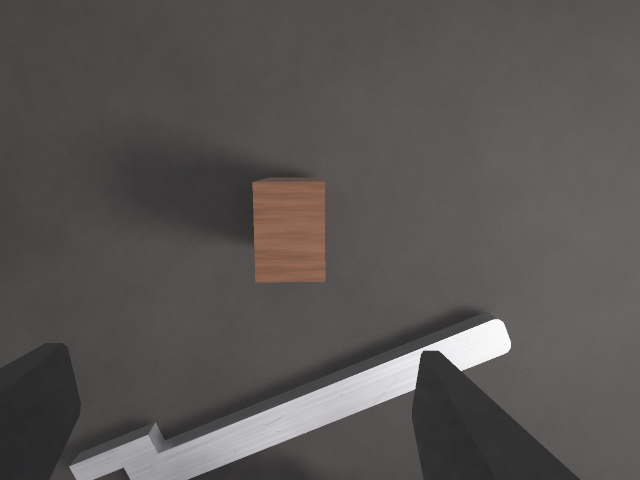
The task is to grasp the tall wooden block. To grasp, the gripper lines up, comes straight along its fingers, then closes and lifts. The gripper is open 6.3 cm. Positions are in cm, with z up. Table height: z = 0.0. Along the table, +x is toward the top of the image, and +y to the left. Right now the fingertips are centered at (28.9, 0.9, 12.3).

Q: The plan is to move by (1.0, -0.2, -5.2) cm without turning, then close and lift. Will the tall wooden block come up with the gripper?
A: No.

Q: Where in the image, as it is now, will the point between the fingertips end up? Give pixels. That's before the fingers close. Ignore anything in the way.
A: (277, 265)

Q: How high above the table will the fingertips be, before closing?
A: 7.1 cm
